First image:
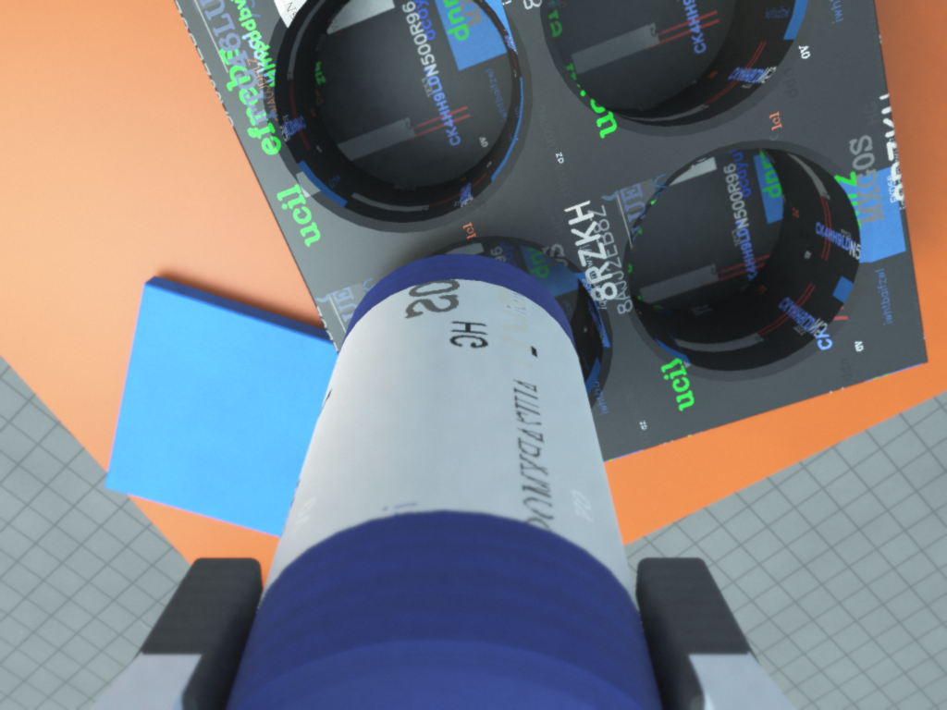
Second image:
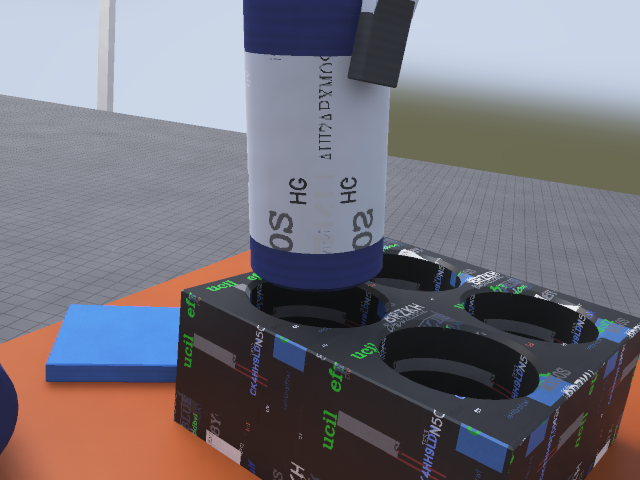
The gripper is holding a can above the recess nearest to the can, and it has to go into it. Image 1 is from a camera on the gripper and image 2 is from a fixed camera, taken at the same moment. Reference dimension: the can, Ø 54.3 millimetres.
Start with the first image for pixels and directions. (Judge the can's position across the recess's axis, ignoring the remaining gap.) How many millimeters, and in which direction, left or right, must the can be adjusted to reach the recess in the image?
8.4 mm, right

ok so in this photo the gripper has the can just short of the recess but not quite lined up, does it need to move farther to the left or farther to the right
farther to the right

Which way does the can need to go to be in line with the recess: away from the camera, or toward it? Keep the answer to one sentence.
It needs to go away from the camera.

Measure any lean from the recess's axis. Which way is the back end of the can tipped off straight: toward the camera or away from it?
The back end is tipped away from the camera.

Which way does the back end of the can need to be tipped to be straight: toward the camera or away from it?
The back end needs to be tipped toward the camera.
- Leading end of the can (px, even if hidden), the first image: (459, 357)
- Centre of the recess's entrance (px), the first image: (493, 352)
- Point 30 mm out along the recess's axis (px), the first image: (497, 405)
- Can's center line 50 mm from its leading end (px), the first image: (454, 493)
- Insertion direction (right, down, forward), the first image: [0.00, -0.38, 0.92]
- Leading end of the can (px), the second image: (316, 266)
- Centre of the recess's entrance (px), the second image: (318, 297)
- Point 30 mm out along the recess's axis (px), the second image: (327, 226)
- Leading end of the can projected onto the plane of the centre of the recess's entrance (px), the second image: (313, 288)
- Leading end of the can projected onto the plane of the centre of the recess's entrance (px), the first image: (459, 342)

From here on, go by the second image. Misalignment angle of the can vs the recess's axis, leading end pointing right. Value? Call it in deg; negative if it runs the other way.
6.0

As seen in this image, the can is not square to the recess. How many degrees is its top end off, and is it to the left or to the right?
6.0 degrees, to the left

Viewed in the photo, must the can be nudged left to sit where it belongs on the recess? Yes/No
No

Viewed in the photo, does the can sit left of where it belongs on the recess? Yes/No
Yes
